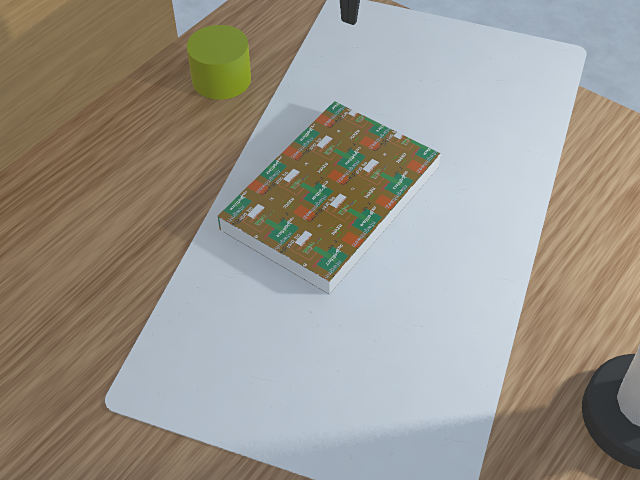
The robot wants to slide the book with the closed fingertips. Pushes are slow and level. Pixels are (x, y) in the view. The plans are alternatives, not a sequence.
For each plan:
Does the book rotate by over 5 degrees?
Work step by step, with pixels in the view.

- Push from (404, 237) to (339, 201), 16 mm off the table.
Center of mass: (332, 190)
Looking along the push, its line passes 11 mm left of the center of mass.
Pushing on the left turns it clockwise.
Answer: Yes.

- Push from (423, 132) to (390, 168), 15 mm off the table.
Center of mass: (332, 190)
Looking along the push, its line passes 31 mm left of the center of mass.
Pushing on the left turns it clockwise.
Answer: Yes.
